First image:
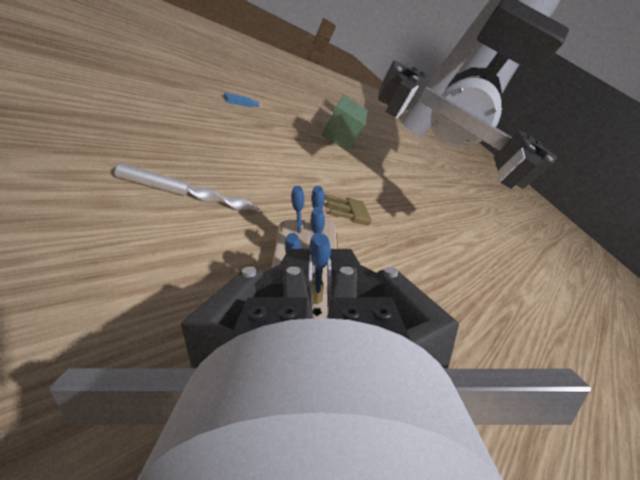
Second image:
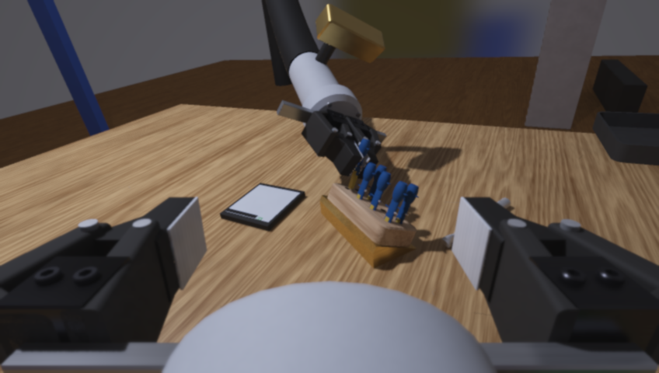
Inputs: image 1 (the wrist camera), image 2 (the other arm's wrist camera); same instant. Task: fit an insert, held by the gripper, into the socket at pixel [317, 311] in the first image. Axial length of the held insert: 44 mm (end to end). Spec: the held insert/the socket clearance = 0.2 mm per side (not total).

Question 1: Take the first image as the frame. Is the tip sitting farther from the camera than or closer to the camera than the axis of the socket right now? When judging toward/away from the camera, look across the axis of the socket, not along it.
Farther

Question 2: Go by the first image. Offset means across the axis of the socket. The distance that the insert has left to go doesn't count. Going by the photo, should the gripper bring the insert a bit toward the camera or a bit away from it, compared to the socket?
A bit toward the camera, 4 mm.

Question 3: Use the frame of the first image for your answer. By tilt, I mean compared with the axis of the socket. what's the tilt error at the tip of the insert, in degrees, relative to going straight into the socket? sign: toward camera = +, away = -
-2°
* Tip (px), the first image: [317, 301]
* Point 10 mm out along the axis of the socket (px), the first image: [317, 300]
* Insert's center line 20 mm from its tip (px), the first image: [318, 277]
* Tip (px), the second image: [350, 188]
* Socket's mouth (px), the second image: [347, 188]
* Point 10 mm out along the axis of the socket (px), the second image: [351, 178]
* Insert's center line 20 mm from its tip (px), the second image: [357, 166]
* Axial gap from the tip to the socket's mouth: 2 mm
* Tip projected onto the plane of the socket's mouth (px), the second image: [349, 190]
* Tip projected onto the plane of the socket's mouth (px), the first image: [317, 303]

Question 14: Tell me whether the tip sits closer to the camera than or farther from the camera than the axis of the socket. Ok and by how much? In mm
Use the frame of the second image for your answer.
4 mm closer
